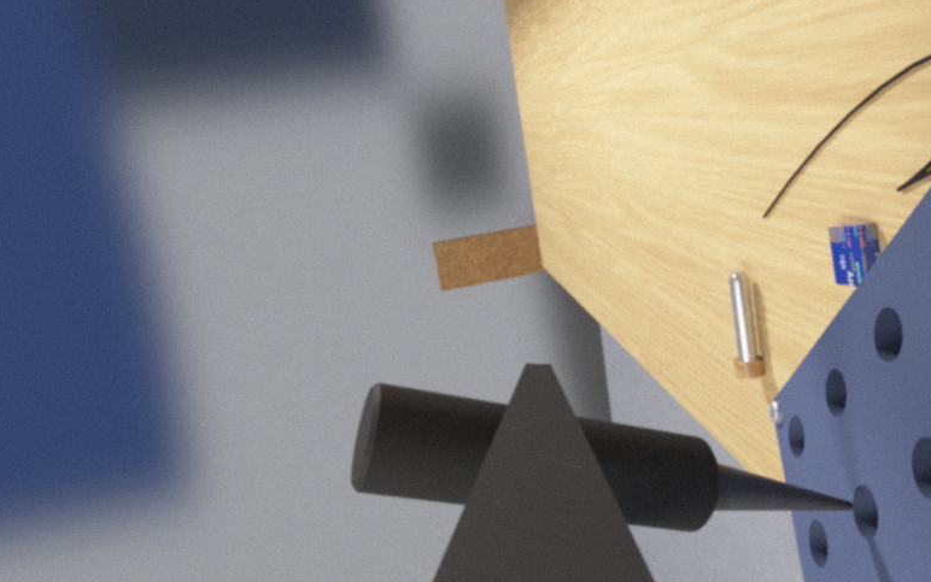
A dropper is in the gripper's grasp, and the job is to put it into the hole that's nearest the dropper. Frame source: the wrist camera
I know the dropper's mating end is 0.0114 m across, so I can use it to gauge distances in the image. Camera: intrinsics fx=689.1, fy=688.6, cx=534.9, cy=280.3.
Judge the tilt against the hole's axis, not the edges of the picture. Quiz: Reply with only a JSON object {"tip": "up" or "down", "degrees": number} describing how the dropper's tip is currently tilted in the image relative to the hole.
{"tip": "down", "degrees": 5.1}
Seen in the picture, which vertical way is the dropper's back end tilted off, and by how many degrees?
Up, 5.1°
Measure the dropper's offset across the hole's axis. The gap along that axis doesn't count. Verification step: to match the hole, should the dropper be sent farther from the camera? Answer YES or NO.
NO
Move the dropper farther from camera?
No
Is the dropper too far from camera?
Yes
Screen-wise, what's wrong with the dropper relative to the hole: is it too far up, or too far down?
It's too far up on the screen.
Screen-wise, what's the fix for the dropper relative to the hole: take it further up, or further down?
Take it further down on the screen.
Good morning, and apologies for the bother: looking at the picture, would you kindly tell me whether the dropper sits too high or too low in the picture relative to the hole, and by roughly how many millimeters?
Too high, by 1 mm
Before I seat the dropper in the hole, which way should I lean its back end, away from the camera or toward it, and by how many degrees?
Away from the camera, by 20.2 degrees.
